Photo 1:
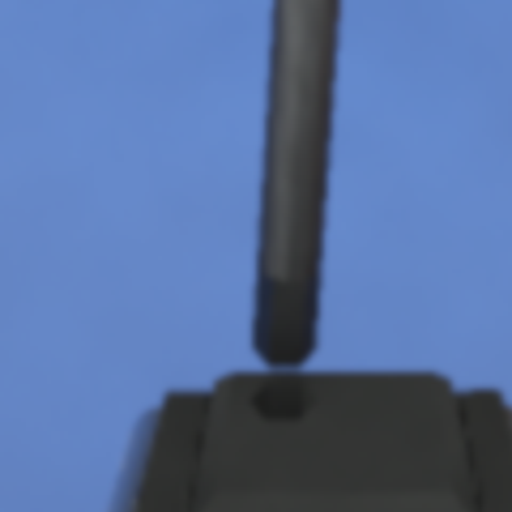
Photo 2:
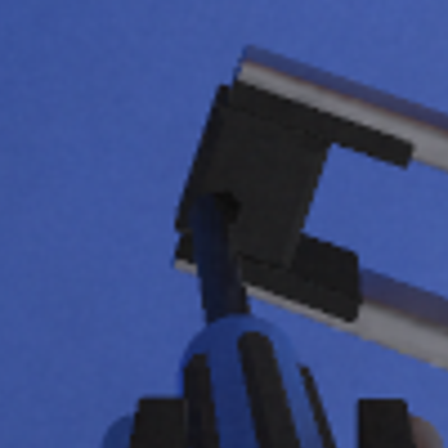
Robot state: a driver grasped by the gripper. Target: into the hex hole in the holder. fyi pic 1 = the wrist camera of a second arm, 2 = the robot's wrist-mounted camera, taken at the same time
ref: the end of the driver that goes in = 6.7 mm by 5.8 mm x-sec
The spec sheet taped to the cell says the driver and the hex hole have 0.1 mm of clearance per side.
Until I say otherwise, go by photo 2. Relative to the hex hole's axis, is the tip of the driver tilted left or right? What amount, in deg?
5.7° left
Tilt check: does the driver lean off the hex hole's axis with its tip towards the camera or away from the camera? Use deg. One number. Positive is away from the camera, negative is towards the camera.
3.4
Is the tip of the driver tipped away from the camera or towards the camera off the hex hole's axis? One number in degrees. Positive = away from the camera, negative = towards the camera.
3.4
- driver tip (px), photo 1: (283, 352)
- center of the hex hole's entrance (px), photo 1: (283, 400)
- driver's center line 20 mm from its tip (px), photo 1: (295, 169)
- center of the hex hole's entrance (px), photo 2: (223, 208)
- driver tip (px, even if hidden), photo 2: (207, 209)
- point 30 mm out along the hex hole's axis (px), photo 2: (217, 276)
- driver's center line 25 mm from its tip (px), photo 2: (216, 258)
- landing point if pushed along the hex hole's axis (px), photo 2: (208, 203)
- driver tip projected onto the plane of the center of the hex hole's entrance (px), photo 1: (284, 383)
